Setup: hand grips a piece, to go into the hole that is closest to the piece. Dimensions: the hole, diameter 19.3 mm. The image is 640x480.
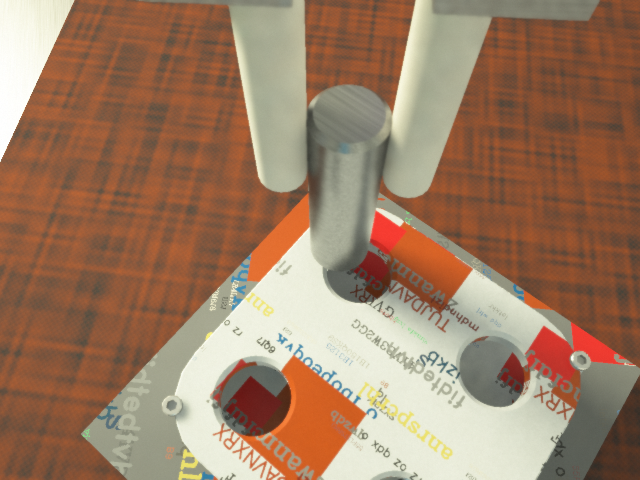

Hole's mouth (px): [359, 270]
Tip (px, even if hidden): [339, 246]
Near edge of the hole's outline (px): [355, 301]
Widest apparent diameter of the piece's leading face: 48 px
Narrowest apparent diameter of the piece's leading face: 43 px
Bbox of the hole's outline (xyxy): [326, 240, 392, 301]
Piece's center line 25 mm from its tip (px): [342, 204]
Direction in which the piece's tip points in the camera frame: [-0.01, 0.43, 0.90]
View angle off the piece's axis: 25.2°
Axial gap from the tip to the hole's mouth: 2.5 mm
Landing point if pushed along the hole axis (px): [338, 250]
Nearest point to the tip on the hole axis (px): [360, 266]

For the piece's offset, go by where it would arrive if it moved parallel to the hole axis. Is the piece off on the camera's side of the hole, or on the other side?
the other side

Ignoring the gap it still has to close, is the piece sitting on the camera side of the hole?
No

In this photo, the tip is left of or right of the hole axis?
Left

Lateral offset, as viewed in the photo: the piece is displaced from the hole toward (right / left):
Left
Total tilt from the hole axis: 0.5°
